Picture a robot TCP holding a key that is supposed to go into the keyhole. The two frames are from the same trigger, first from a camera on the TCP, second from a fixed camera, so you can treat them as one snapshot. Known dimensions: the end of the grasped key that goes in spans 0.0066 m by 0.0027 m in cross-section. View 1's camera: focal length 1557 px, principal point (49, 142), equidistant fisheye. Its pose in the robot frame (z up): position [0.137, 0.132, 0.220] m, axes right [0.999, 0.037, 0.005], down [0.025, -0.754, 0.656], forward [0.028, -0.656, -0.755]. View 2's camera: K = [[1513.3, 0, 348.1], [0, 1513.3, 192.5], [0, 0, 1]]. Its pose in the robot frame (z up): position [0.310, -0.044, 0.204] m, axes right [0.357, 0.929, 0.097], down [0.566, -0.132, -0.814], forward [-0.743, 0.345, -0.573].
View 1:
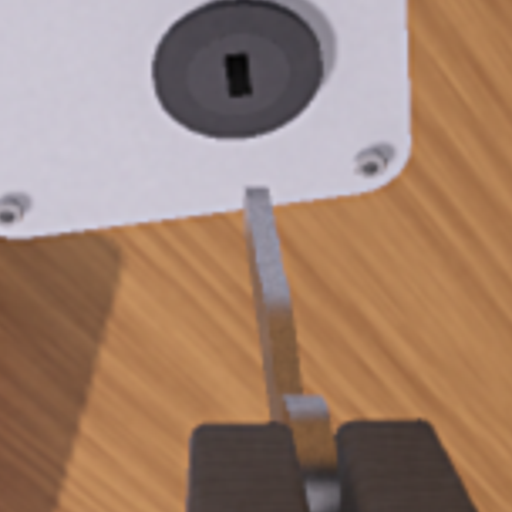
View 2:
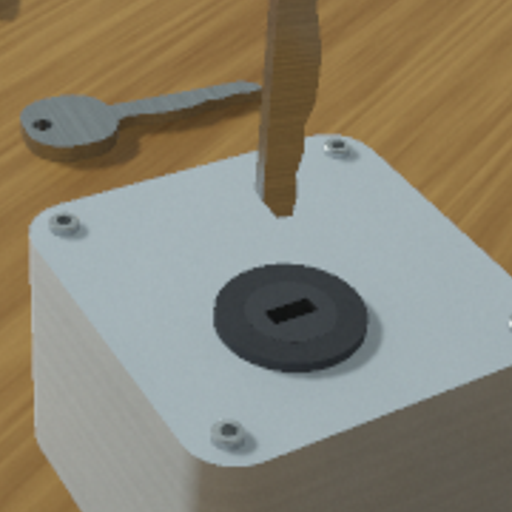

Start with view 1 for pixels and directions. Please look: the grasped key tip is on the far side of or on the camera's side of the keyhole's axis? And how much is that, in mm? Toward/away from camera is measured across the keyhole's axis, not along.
far side, 3.0 mm
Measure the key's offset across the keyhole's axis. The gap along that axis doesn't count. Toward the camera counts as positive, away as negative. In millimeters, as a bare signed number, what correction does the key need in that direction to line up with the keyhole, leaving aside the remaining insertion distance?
3.0
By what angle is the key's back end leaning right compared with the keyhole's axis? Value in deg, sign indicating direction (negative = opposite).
0
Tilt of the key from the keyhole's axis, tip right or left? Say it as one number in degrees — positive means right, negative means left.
0
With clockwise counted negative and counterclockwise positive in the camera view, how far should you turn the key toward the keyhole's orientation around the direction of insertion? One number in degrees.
+10°
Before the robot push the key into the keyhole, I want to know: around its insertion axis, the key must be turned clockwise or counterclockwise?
Counterclockwise
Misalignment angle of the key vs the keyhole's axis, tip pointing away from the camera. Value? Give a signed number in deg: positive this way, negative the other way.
0
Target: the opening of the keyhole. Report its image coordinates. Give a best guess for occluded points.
(238, 75)
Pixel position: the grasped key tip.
(255, 192)
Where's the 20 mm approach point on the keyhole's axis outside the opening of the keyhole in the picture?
(255, 187)
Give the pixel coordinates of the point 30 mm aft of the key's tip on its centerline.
(286, 397)
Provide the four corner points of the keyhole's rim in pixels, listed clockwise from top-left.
(223, 54), (247, 51), (253, 95), (228, 98)
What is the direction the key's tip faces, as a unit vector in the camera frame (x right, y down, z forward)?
[-0.01, -0.66, 0.75]
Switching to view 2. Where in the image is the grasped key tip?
(281, 210)
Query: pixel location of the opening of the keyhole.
(291, 311)
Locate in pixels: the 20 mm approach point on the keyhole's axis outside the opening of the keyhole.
(303, 190)
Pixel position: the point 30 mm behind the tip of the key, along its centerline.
(299, 2)
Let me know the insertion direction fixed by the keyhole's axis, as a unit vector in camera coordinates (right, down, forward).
[-0.10, 0.81, 0.57]
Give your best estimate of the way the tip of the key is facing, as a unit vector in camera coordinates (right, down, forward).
[-0.10, 0.81, 0.58]
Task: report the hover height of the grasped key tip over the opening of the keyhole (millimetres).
17.7 mm
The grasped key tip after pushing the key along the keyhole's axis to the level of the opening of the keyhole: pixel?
(271, 317)
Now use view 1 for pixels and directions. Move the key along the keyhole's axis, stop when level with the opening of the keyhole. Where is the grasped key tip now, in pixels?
(240, 94)
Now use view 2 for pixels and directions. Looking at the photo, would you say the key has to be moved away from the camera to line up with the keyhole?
Yes
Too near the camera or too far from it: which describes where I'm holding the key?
Too near the camera.
